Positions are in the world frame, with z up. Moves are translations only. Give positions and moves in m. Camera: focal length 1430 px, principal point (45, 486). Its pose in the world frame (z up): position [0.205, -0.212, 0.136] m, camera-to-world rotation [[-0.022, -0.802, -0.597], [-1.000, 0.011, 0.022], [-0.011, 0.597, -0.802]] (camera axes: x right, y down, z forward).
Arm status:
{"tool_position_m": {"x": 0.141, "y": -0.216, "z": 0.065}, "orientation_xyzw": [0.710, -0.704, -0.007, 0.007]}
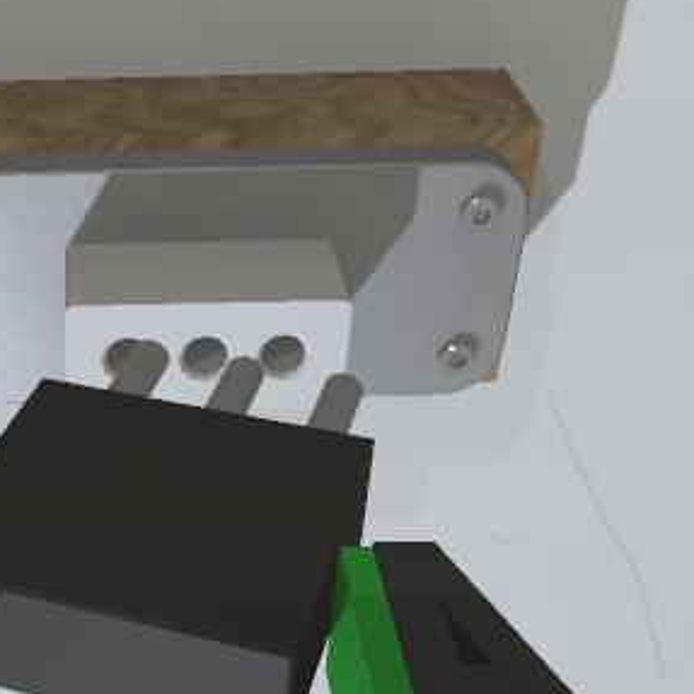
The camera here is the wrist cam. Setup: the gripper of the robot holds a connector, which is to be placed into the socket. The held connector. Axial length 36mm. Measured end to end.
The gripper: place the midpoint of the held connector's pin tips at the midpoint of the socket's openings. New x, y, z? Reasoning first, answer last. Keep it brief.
Now at {"x": 0.141, "y": -0.216, "z": 0.065}
Move by {"x": -0.016, "y": 0.000, "z": -0.028}
x: 0.141 - 0.016 = 0.125
y: -0.216 + 0.000 = -0.216
z: 0.065 - 0.028 = 0.037
Answer: {"x": 0.125, "y": -0.216, "z": 0.037}
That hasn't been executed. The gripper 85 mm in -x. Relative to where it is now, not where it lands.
{"x": -0.085, "y": 0.000, "z": 0.000}
